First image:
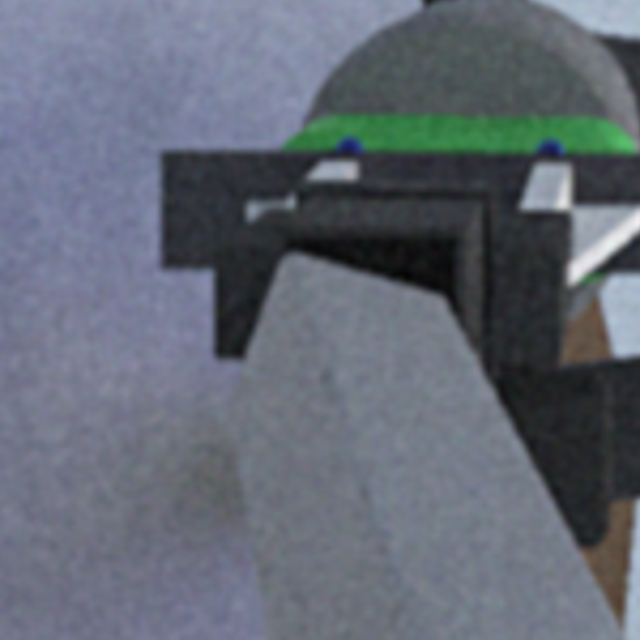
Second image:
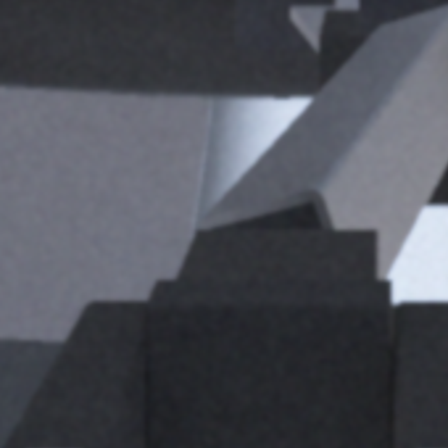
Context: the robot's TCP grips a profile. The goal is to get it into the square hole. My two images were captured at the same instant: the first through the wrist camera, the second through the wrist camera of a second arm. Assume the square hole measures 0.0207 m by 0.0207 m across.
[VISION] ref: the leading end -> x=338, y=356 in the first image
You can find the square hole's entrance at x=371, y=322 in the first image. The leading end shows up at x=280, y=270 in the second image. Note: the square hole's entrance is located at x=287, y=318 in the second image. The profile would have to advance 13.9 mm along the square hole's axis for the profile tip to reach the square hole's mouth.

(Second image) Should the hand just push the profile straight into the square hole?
Not yet. Tilt the profile's tail end 14° left and 9° to the far side, pivoting on its leading end. Roll it 20° counterclockwise, as seen from its tail end. Shift the profile 2.0 mm right and 0.7 mm to the far side. Then push it straight in.
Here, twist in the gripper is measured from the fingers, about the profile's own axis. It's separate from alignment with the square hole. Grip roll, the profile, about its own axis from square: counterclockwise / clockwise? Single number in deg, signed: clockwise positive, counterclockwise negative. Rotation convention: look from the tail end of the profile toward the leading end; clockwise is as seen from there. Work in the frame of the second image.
21
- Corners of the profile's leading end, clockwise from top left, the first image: x=285, y=250, x=449, y=299, x=389, y=460, x=224, y=415
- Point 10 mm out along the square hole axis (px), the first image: x=359, y=340
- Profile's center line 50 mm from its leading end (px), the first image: x=401, y=541
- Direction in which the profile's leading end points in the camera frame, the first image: [-0.26, -0.12, 0.96]
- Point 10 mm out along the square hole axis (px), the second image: x=292, y=288
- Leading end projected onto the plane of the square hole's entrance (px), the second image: x=273, y=310
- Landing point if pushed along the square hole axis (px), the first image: x=356, y=330
